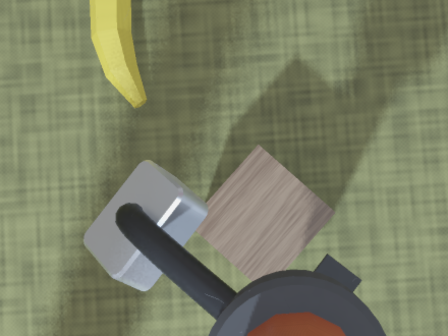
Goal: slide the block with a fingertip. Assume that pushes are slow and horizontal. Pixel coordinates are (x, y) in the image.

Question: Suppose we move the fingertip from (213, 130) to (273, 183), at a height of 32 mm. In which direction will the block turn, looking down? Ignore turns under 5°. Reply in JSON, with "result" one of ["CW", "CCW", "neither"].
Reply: {"result": "CW"}
